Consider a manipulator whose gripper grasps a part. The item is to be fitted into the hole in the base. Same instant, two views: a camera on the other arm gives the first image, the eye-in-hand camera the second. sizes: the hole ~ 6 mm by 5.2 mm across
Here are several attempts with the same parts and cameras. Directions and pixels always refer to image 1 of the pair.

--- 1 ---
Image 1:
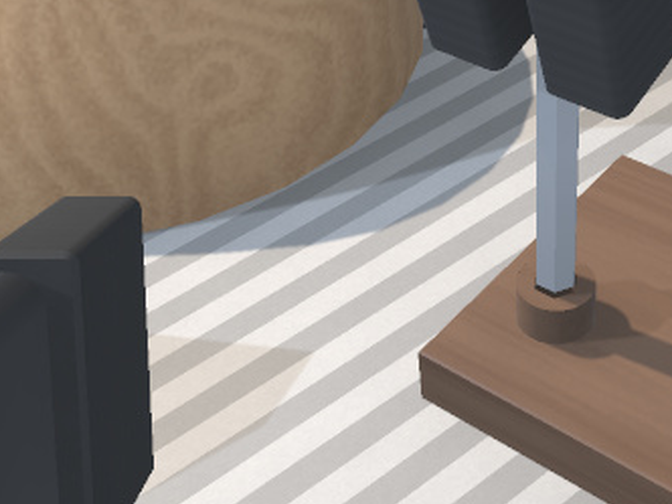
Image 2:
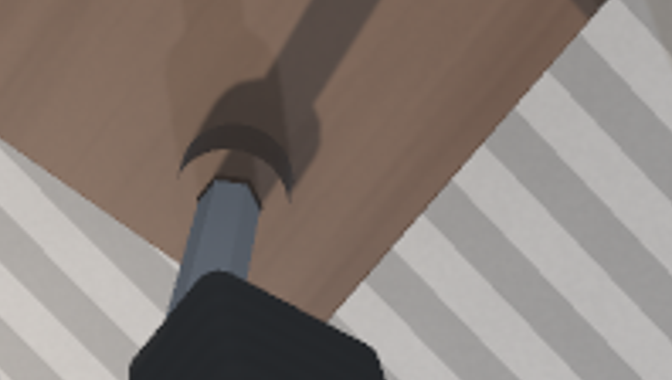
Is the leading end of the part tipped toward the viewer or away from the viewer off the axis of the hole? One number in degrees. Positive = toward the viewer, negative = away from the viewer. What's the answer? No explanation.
0
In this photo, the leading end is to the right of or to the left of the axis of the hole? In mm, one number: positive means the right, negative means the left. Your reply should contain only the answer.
0.0
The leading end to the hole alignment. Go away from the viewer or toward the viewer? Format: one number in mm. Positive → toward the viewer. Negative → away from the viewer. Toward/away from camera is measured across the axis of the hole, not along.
0.0
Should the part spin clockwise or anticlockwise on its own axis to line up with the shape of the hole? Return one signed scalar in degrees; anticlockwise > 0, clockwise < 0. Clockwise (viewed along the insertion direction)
0
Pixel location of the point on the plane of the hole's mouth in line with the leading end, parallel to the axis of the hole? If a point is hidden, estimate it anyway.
x=555, y=282
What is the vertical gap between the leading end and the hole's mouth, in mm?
0.5 mm

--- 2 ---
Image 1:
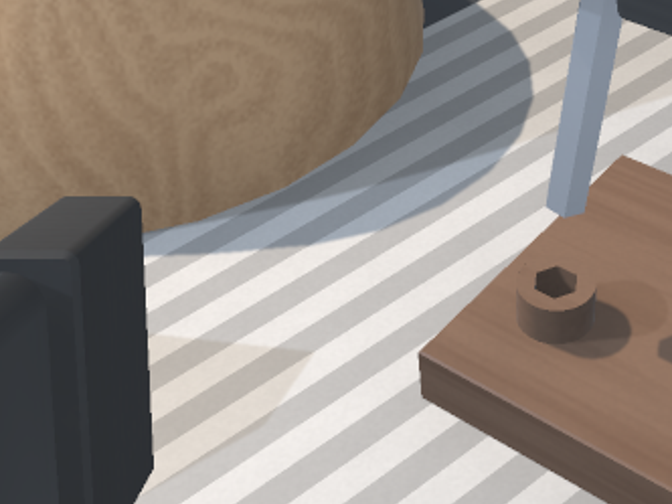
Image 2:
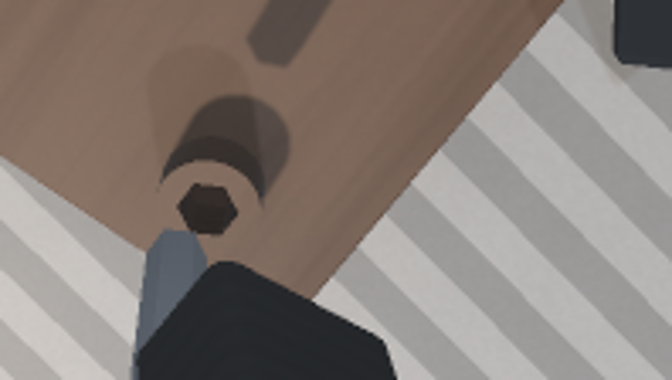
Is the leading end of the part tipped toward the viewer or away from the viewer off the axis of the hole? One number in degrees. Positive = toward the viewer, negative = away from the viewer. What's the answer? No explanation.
-5
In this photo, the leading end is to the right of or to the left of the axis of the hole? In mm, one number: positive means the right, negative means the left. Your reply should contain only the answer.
1.0
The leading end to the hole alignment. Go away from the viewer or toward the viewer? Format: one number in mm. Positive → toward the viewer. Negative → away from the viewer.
1.6
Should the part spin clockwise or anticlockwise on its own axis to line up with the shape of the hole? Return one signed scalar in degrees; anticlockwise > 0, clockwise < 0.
1
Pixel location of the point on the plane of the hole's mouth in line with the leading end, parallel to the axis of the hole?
x=564, y=273
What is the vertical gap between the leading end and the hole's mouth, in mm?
11.6 mm

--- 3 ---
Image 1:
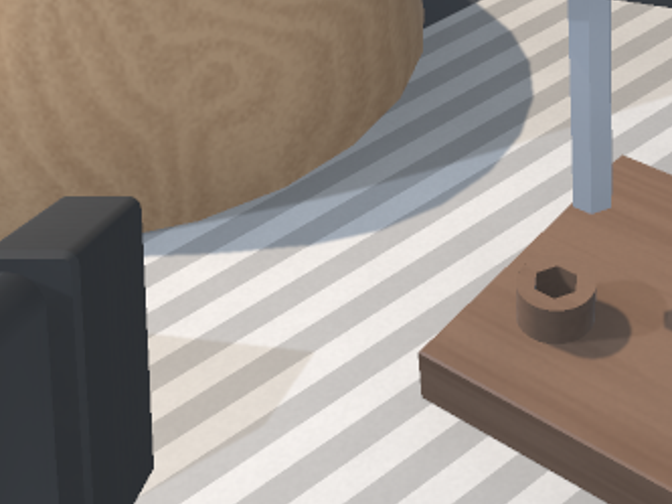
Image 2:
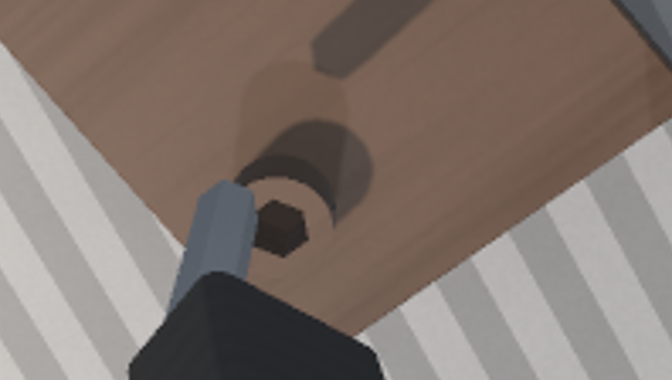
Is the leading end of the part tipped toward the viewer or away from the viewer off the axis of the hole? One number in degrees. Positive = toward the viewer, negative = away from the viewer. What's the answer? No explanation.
0
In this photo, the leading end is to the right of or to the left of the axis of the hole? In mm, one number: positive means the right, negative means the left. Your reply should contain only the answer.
4.3
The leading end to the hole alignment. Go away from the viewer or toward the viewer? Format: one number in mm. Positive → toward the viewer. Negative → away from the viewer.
5.3
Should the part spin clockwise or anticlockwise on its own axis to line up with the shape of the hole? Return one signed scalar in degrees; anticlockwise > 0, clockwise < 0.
1
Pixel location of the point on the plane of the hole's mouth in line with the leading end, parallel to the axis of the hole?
x=590, y=254
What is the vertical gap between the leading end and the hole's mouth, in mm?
8.9 mm

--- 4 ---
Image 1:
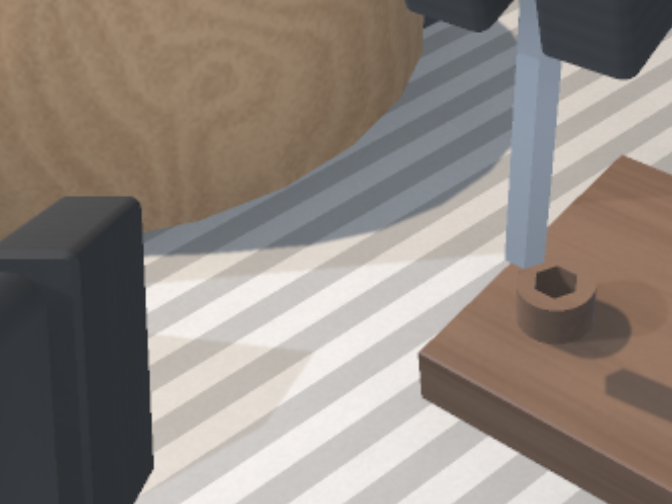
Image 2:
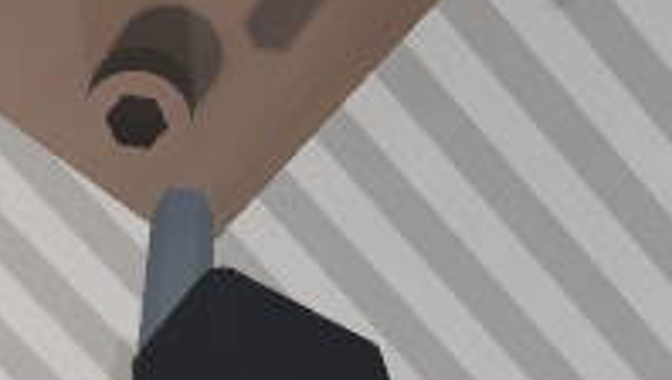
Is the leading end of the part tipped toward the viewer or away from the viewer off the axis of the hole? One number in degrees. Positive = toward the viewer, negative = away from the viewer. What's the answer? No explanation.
-2
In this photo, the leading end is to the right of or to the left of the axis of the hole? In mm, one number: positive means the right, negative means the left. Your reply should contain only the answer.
-3.8
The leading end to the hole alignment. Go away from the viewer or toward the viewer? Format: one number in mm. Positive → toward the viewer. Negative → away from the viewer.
-5.2
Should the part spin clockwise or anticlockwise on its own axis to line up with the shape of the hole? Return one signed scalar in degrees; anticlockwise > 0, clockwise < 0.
-4
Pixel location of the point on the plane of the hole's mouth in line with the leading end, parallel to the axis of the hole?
x=525, y=311
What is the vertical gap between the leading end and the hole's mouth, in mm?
9.4 mm

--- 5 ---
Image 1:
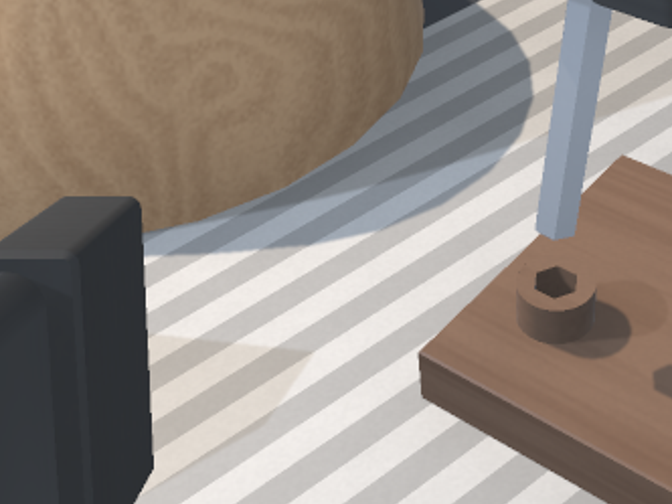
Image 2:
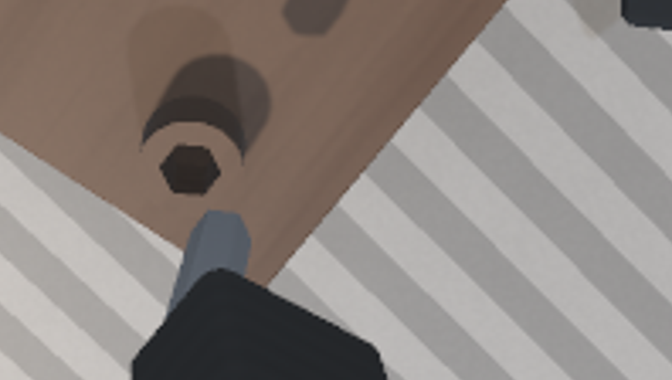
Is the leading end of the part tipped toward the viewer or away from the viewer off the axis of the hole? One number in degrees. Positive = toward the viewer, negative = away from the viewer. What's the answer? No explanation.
3
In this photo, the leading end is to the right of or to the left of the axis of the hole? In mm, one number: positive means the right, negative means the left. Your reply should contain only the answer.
-0.2
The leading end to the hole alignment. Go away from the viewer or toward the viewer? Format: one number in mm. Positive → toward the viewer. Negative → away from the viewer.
-3.4
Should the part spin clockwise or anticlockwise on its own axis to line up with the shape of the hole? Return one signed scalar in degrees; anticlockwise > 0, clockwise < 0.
0
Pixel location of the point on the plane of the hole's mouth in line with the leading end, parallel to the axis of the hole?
x=554, y=301
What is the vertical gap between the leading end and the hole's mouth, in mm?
12.1 mm

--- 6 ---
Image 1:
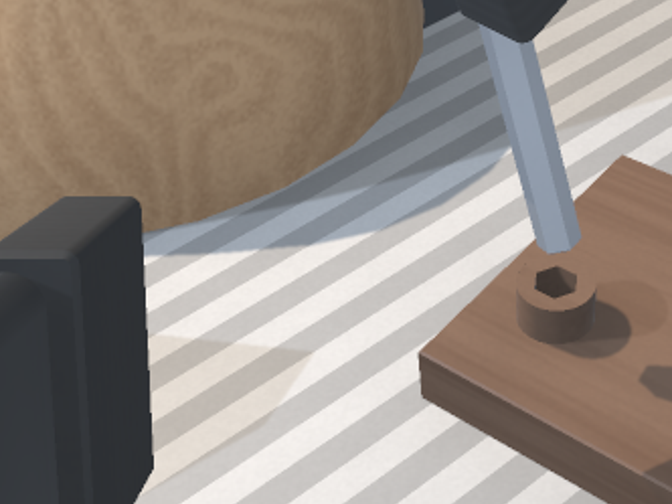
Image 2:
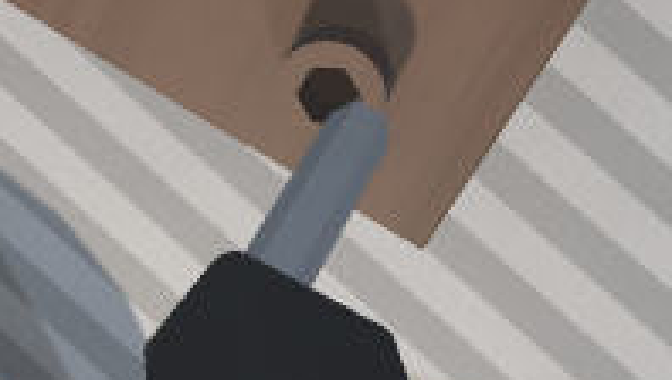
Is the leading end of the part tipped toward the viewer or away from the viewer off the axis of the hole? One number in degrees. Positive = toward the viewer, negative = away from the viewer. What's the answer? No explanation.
12
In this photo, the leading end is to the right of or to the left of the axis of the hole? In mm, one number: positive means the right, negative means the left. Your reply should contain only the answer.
0.4
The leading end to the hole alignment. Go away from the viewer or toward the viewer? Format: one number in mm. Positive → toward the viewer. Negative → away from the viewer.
-4.2
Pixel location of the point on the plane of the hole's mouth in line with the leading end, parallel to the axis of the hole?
x=559, y=305
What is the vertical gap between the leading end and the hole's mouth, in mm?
10.3 mm
